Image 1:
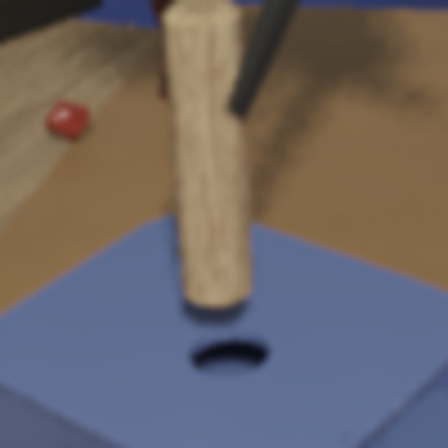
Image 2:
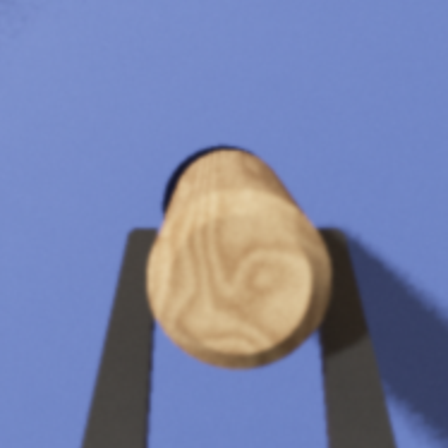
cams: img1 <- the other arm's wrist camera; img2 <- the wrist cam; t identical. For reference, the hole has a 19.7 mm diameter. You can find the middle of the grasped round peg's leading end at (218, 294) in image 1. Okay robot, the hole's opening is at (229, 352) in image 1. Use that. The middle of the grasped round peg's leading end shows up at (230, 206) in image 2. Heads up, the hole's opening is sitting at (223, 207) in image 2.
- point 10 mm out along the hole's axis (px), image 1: (226, 318)
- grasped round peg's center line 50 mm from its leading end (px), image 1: (206, 95)
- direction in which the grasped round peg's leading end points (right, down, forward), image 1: [0.05, 0.84, 0.55]
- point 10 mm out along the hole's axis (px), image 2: (223, 210)
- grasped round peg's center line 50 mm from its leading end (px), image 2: (236, 253)
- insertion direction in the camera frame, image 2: [0.01, -0.13, 0.99]
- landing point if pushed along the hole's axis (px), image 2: (229, 201)
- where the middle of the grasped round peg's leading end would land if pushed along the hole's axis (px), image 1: (224, 352)

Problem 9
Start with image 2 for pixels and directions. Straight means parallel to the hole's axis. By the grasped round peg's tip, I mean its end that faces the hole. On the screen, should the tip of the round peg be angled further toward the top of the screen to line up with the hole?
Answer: No

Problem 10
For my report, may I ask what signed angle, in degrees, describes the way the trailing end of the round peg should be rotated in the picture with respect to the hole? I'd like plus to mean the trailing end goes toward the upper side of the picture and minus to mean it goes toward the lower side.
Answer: +2.9°

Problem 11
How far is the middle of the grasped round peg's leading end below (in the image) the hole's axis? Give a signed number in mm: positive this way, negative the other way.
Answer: -0.8

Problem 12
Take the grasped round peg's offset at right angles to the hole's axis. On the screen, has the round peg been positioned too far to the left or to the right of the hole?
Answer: It has been positioned too far to the right.

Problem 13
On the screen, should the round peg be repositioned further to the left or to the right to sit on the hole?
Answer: It should be repositioned further to the left.

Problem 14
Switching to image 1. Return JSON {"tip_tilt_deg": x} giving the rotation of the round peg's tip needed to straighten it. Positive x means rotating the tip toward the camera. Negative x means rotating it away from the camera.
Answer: {"tip_tilt_deg": -2.2}

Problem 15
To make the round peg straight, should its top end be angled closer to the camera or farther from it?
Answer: It should be angled closer to the camera.
